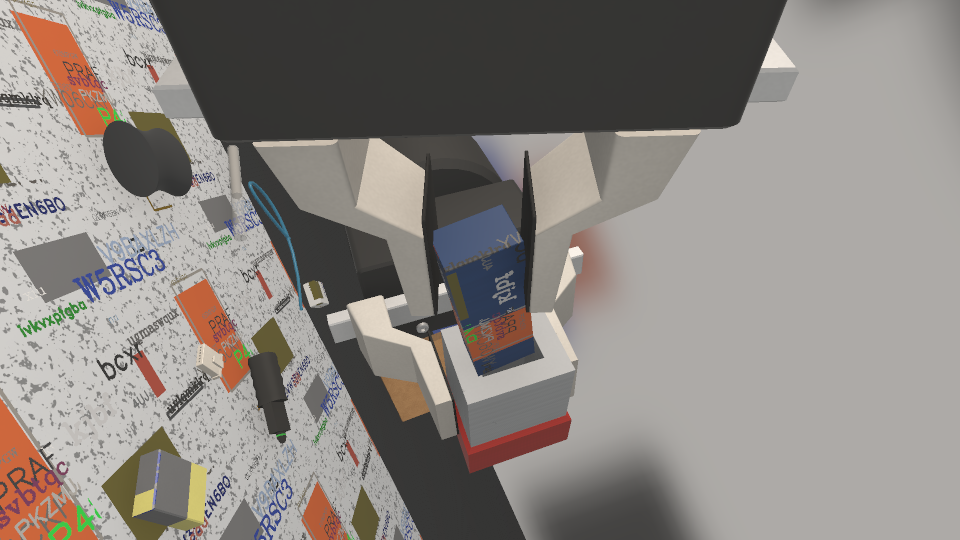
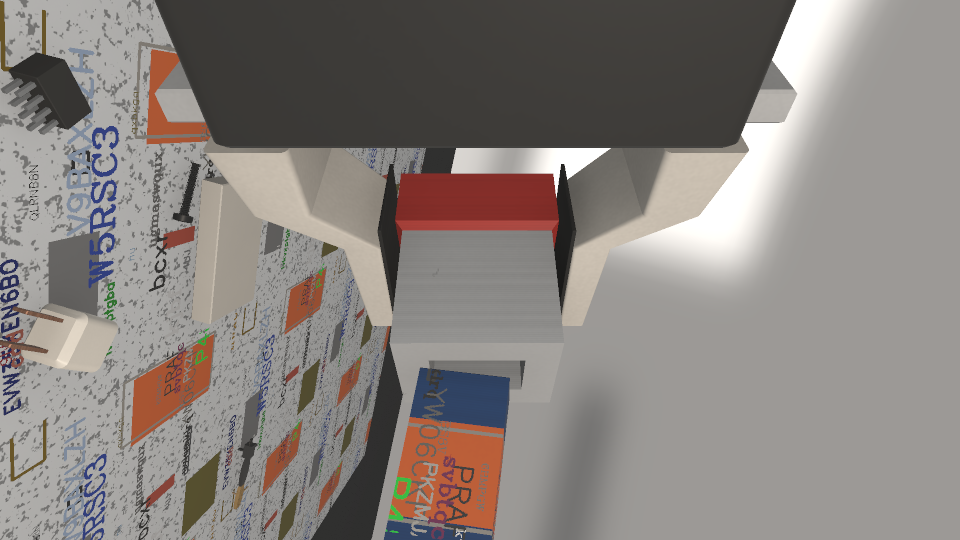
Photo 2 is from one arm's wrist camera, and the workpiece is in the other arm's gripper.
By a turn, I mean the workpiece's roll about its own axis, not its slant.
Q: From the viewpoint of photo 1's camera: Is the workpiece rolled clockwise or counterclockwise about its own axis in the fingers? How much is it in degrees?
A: 20 degrees counterclockwise
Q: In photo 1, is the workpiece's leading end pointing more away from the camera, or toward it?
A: Away
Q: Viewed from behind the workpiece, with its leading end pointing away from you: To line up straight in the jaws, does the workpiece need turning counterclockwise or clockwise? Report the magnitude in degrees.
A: 20 degrees clockwise
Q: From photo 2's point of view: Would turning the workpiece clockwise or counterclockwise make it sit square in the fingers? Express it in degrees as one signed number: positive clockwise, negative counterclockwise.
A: 20
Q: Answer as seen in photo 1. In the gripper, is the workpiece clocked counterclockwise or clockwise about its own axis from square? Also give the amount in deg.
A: 20 degrees counterclockwise
